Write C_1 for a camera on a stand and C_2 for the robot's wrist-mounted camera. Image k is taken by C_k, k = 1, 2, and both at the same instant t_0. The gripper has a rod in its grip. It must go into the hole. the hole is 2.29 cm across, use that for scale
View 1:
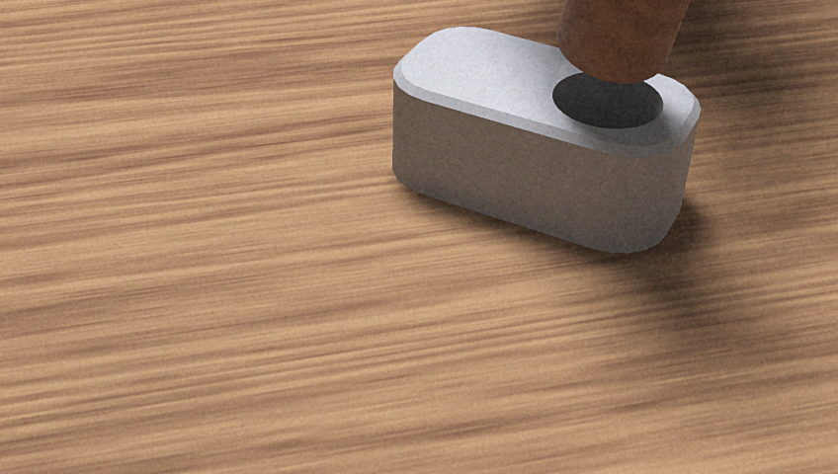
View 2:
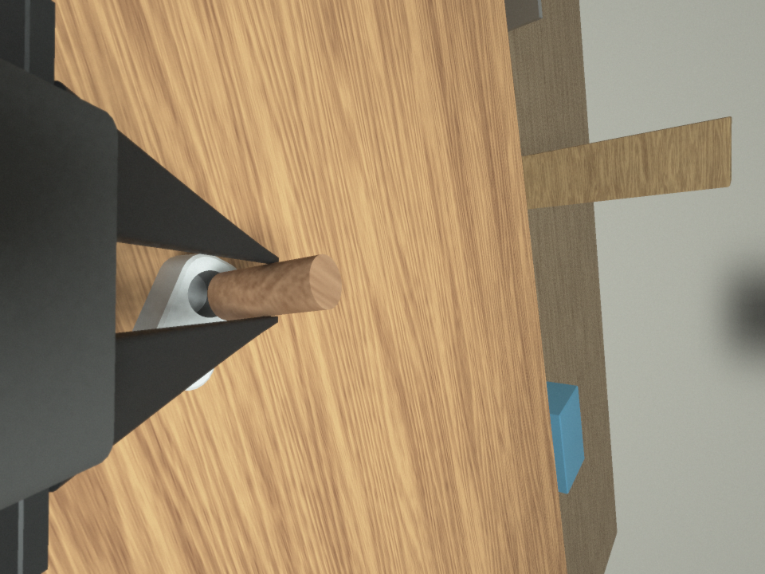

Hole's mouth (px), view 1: (607, 98)
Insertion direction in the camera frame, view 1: [-0.02, 0.79, 0.62]
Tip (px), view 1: (611, 43)
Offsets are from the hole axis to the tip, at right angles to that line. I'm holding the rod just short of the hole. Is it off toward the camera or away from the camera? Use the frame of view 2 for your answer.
It's off away from the camera.
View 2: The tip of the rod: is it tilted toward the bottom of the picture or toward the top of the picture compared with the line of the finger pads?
Down
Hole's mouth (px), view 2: (210, 294)
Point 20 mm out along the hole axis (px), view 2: (233, 294)
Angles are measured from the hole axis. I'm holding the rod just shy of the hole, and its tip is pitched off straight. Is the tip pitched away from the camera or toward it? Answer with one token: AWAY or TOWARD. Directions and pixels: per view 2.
TOWARD
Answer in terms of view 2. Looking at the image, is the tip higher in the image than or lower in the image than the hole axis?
Lower
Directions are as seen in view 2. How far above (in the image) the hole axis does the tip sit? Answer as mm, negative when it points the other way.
-0.8
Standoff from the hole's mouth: 13.2 mm
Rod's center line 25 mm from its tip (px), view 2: (268, 290)
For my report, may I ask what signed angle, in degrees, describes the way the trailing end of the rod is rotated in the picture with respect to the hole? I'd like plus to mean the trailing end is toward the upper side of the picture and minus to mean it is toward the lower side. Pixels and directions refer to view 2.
+7°
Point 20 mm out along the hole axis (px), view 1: (620, 11)
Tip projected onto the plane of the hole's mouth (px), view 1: (603, 100)
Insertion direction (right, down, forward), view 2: [-0.76, -0.01, 0.65]
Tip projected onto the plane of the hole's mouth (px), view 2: (212, 295)
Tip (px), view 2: (227, 296)
